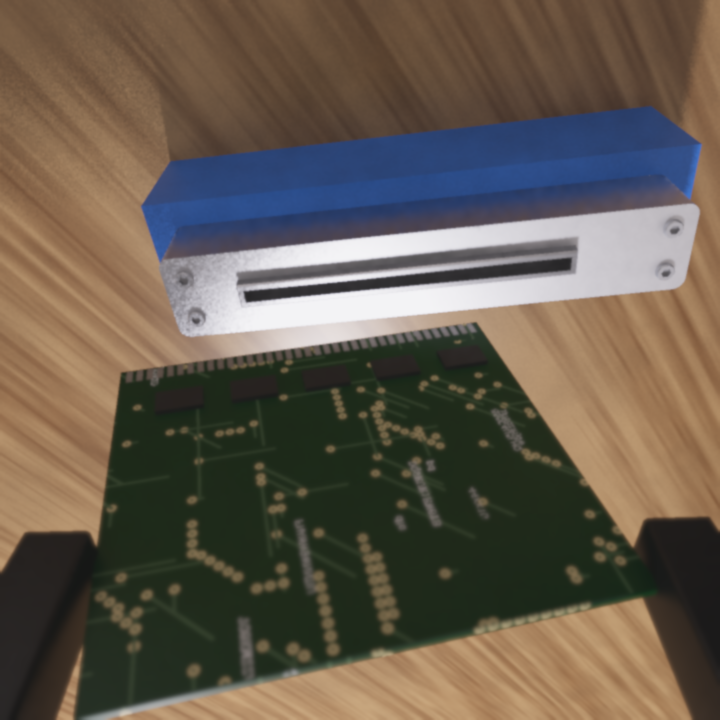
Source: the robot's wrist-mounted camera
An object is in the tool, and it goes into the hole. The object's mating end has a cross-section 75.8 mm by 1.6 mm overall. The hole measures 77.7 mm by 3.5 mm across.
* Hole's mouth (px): [405, 280]
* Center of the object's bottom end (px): [306, 348]
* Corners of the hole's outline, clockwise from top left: [242, 290], [572, 257], [571, 270], [245, 303]
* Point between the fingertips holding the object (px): [366, 548]
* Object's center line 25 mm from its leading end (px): [327, 424]
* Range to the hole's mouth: 15.4 cm
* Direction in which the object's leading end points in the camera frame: [-0.22, -0.57, 0.80]
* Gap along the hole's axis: 22.2 mm
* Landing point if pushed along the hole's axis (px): [311, 294]
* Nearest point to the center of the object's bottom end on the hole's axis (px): [412, 333]
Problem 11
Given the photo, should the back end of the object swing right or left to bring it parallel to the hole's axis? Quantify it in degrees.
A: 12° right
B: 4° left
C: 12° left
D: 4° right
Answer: C
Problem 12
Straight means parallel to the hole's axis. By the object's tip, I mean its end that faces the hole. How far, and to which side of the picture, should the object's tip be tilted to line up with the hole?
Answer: 12° to the right
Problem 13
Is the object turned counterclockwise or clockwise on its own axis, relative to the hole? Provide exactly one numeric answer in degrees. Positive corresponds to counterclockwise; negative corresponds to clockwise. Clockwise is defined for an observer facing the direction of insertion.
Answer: -5
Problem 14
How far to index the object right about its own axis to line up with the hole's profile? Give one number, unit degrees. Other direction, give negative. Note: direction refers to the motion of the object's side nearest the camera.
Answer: -5
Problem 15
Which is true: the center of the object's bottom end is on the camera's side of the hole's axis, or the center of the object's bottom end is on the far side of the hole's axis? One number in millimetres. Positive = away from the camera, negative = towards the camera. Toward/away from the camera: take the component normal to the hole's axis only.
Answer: 3.4
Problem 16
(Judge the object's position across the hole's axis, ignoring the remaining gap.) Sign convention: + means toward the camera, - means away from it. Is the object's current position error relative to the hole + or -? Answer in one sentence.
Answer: The error is -.
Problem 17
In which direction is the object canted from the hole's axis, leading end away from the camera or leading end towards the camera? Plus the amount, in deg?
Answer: 1° away
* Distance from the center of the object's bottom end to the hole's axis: 22.6 mm
